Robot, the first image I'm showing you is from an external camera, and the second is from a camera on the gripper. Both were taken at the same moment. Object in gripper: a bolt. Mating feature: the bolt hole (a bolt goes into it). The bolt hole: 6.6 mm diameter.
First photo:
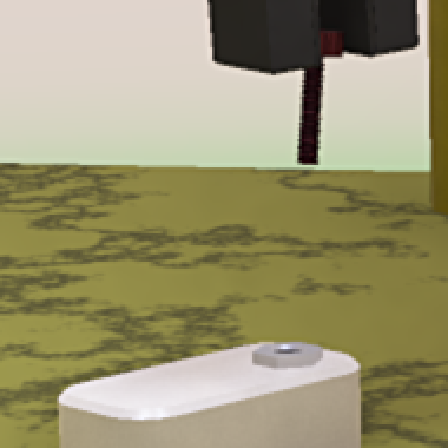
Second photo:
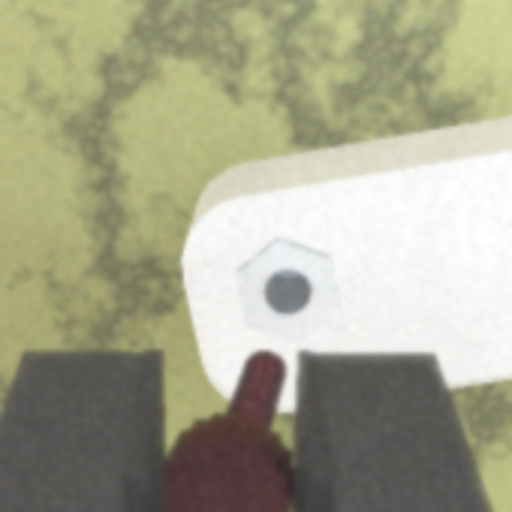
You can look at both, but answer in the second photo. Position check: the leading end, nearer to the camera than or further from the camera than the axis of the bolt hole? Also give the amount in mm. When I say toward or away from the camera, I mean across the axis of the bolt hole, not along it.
Nearer, 6.9 mm
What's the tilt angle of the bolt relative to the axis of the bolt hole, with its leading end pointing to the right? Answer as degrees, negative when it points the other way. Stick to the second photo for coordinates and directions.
6
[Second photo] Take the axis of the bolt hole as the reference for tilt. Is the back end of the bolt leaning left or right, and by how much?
Left, 6°
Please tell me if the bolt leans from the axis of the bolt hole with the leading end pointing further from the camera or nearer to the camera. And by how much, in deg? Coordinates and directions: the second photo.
Nearer, 1 degree
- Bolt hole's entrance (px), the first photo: (287, 349)
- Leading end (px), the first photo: (307, 163)
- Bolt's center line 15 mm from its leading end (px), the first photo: (312, 91)
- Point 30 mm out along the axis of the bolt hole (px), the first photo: (283, 210)
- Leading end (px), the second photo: (265, 369)
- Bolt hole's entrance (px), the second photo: (287, 294)
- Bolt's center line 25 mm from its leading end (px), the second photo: (227, 484)
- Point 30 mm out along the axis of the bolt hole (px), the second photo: (283, 386)
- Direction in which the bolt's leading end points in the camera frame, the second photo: [0.15, -0.44, 0.88]
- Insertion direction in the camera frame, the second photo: [0.04, -0.44, 0.89]
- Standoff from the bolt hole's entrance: 40.6 mm
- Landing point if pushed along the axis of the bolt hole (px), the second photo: (275, 245)
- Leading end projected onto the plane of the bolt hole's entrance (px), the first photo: (311, 354)
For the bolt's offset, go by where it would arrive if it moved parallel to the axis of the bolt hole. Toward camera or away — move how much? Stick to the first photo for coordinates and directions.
5.0 mm away from the camera.
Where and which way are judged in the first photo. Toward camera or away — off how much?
5.0 mm toward the camera.
